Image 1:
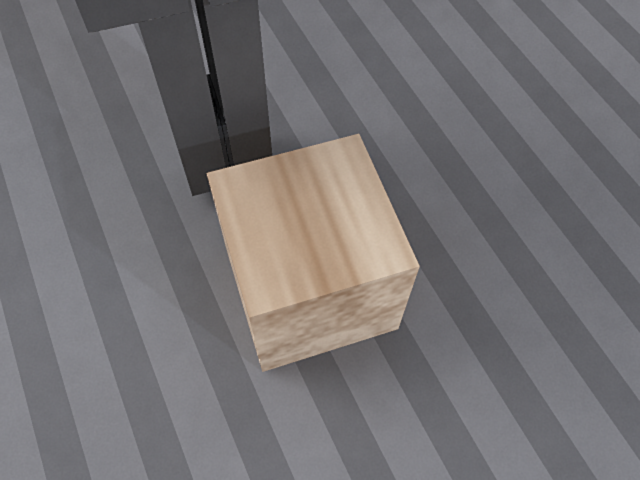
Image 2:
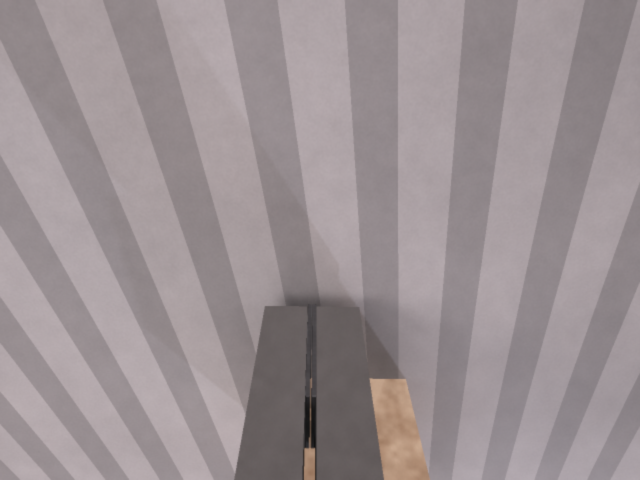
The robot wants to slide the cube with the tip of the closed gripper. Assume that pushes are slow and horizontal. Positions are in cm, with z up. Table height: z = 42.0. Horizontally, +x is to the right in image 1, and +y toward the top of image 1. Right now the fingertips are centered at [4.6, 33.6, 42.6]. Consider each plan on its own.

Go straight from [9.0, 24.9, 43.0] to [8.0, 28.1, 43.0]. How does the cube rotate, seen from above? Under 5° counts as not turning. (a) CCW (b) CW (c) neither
c

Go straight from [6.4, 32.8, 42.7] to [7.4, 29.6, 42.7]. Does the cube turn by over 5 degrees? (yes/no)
no

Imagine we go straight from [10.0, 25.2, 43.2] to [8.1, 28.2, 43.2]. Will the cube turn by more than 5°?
No

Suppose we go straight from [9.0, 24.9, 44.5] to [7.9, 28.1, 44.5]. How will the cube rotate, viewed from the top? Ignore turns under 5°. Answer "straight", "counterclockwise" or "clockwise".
straight

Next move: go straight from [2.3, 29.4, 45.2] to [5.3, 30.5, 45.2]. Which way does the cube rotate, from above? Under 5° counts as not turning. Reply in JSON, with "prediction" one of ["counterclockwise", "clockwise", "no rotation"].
{"prediction": "clockwise"}

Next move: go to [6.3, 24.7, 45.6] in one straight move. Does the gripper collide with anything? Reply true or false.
true

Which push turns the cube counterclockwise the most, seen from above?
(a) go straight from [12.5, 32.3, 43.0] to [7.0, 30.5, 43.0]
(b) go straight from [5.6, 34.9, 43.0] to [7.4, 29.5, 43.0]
(a)

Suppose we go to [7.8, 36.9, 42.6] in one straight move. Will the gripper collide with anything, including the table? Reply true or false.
false
